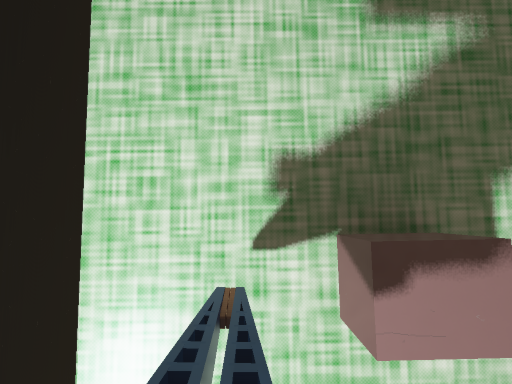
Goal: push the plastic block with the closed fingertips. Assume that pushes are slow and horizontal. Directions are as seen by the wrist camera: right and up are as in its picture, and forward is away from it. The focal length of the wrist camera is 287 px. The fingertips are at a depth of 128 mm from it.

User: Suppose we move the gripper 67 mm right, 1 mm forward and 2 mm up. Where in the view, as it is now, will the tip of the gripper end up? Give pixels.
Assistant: (380, 286)

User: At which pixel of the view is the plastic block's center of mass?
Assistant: (412, 284)

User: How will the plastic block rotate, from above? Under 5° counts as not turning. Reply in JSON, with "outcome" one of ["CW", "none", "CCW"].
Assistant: {"outcome": "none"}

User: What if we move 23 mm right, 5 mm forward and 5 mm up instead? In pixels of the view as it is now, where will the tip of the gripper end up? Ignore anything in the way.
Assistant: (281, 278)

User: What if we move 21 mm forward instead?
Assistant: (234, 278)

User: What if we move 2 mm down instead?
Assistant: (230, 297)

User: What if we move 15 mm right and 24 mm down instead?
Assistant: (265, 345)
